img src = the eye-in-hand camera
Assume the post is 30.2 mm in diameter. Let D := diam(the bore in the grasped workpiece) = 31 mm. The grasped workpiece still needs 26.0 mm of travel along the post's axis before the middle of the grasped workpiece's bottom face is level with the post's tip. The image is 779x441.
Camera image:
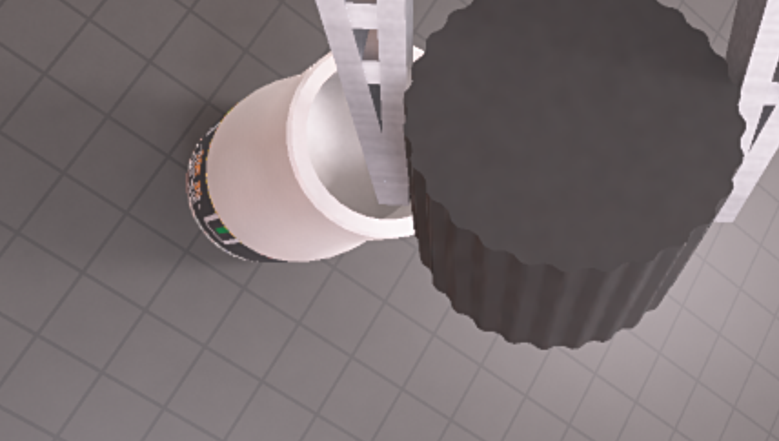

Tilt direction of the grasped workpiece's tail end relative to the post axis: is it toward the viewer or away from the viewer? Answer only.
toward
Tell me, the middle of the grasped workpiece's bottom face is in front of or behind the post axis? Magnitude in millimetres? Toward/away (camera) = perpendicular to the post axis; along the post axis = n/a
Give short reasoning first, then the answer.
Leading end at [550, 215], post at [387, 137]
Gap along the axis ≈ 26.0 mm
Pushed straight on, it lands at [467, 224]
Its miss has a component of 57.8 px away from the viewer
Scale that way ≈ 6.1 px/mm
Offset = 57.8 / 6.1 = 9.5 mm
=> 9.5 mm behind
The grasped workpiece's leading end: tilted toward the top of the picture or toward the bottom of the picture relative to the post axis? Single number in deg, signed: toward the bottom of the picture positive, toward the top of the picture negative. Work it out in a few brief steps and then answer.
Leading end at [550, 215]
20 mm back along its center line: [567, 141]
If it were straight, that would be at [640, 206]
The difference has a component of 79.6 px toward the top of the picture
At about 9.2 px/mm, that's 79.6 / 9.2 = 8.7 mm
Its tail end leans asin(8.7 / 20) = 26° that way, so its leading end points toward the bottom of the picture
=> 26
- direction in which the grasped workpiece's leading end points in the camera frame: [-0.02, 0.45, 0.89]
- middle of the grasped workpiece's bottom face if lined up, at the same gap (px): [457, 109]
